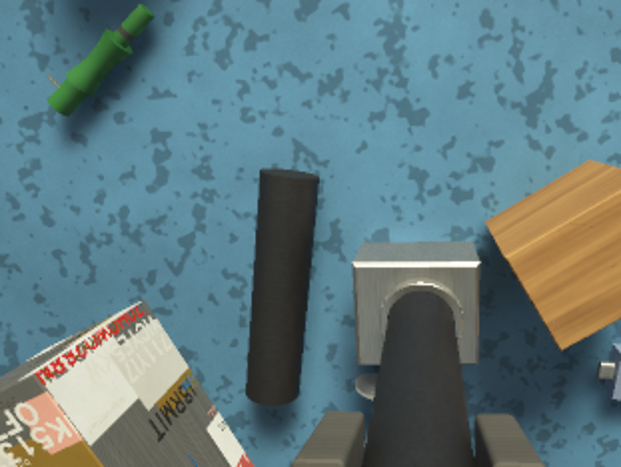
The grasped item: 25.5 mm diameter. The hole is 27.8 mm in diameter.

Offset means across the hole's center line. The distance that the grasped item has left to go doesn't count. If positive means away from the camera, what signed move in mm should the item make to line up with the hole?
+5 mm

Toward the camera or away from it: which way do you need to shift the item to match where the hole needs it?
Away
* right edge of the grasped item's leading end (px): (454, 323)
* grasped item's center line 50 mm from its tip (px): (419, 384)
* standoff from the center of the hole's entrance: 12 mm
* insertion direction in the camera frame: [0.01, -0.27, 0.96]
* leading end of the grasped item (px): (421, 322)
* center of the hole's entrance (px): (420, 323)
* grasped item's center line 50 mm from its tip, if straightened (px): (419, 384)
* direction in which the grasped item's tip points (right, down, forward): [0.01, -0.27, 0.96]

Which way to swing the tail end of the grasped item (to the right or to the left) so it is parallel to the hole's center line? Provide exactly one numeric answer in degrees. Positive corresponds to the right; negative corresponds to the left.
0.0
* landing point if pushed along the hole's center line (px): (421, 311)
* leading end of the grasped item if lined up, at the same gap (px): (420, 335)
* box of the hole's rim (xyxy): [387, 291, 454, 354]
